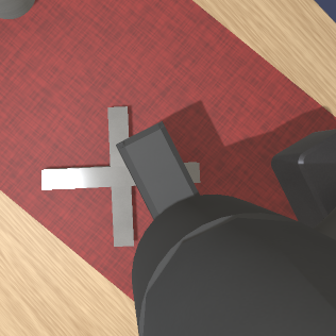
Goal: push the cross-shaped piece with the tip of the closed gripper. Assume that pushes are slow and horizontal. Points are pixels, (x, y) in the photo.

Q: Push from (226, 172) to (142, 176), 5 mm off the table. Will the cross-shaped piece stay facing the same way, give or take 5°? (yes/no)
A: yes
